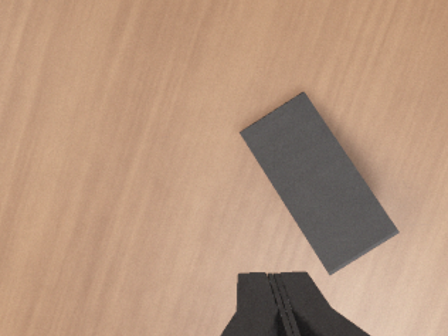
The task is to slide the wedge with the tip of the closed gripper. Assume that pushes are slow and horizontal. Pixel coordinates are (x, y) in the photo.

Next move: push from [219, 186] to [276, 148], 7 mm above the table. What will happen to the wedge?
It slides, and turns clockwise by about 25° (seen from above).

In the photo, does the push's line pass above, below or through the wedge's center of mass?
Above it
